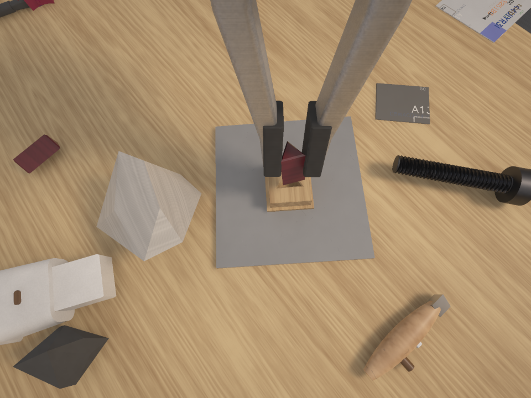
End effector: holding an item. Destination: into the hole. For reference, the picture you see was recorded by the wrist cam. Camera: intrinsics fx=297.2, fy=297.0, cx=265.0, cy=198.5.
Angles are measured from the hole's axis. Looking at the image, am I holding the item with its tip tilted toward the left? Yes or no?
No
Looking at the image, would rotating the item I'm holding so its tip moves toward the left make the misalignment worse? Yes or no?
No
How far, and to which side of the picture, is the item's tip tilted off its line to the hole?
4° to the right
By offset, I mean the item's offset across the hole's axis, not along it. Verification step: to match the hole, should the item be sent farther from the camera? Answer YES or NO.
YES
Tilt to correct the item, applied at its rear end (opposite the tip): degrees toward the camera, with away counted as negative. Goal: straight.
6°
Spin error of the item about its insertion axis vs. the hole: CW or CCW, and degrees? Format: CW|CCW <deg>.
CCW 10
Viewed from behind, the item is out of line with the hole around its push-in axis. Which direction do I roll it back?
Clockwise
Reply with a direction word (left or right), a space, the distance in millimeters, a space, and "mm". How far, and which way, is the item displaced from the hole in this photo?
right 1.9 mm
